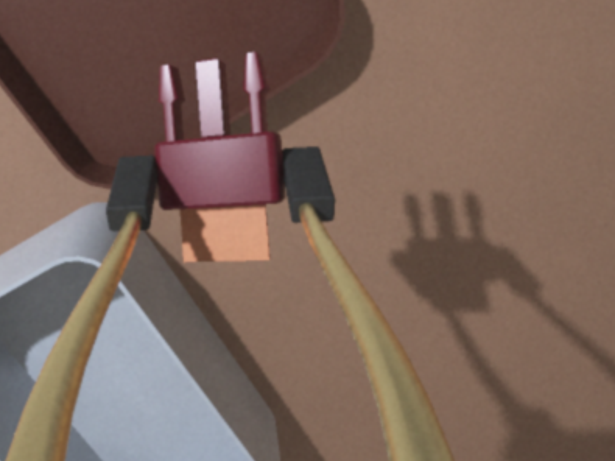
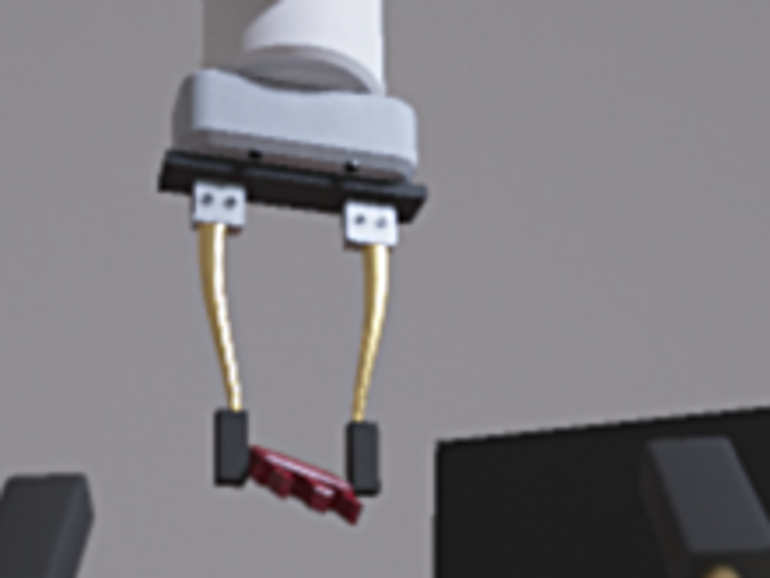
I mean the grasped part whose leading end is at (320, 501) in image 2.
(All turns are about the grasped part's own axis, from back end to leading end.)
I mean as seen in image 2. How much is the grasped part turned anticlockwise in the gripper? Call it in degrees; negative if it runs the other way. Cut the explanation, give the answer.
-15.9

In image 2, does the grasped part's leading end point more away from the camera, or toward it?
Toward

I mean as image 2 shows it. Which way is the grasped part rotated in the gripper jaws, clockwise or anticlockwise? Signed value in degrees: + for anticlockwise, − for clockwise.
-15.9
